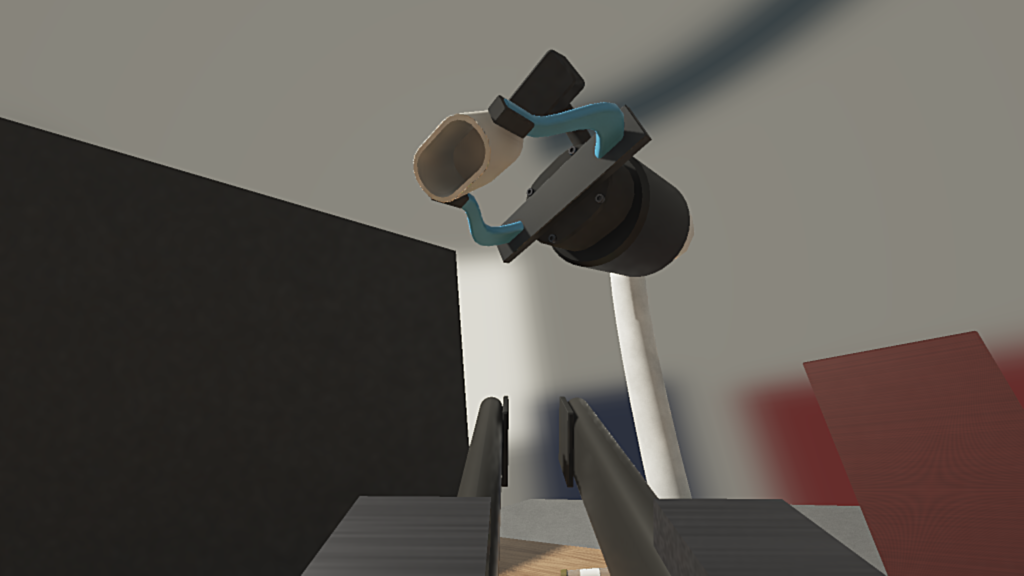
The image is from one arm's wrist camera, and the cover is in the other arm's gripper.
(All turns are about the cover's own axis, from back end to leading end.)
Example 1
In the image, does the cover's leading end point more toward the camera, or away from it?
toward
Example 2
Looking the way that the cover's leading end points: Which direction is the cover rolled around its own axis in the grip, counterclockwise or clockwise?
counterclockwise
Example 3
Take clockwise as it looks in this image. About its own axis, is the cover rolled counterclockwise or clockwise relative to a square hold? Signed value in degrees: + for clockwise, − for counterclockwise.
6
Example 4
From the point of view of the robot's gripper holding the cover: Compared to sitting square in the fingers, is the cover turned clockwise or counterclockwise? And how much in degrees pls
6° counterclockwise
